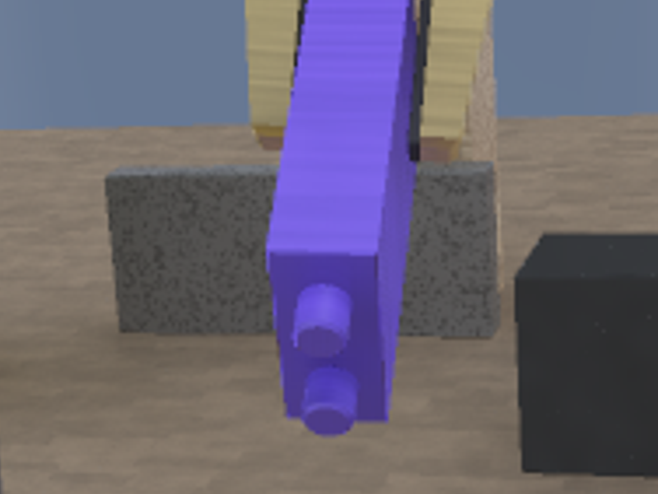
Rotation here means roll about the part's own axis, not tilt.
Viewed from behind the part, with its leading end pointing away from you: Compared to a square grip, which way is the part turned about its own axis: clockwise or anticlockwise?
clockwise

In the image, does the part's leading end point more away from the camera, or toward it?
toward

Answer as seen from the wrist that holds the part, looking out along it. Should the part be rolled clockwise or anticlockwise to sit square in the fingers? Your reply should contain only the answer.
anticlockwise
